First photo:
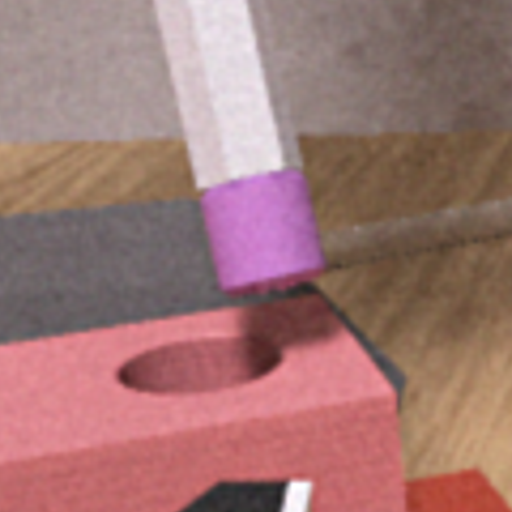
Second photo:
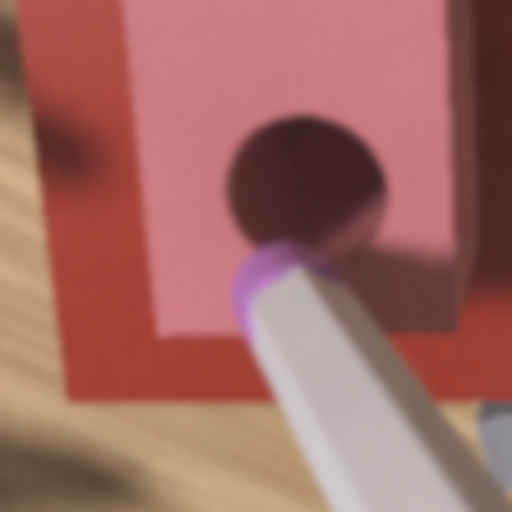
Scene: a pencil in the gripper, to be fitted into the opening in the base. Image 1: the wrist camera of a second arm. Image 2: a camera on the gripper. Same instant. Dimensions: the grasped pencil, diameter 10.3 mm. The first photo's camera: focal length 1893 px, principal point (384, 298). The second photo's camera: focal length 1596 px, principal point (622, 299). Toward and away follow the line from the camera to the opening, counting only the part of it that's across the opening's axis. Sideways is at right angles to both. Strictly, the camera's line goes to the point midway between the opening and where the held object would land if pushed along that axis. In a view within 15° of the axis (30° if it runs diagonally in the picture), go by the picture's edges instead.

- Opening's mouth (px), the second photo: (308, 195)
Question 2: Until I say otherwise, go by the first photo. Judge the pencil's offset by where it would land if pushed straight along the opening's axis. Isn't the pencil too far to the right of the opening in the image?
Yes
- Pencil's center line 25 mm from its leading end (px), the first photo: (216, 30)
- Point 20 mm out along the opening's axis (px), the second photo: (270, 258)
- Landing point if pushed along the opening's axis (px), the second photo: (295, 268)
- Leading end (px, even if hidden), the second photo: (283, 291)
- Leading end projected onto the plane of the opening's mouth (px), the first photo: (283, 354)
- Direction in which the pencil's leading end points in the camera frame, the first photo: [0.22, 0.97, 0.00]
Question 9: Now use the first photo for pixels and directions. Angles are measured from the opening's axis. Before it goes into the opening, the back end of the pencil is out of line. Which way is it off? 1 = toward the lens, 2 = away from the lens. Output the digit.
2
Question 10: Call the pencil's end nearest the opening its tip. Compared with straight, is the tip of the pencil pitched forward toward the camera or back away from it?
The tip is pitched forward toward the camera.
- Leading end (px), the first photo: (276, 288)
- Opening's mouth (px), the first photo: (199, 362)
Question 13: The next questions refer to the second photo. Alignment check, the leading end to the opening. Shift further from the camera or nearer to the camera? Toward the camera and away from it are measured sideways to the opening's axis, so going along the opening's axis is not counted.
Nearer
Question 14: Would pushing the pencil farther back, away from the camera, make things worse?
Yes
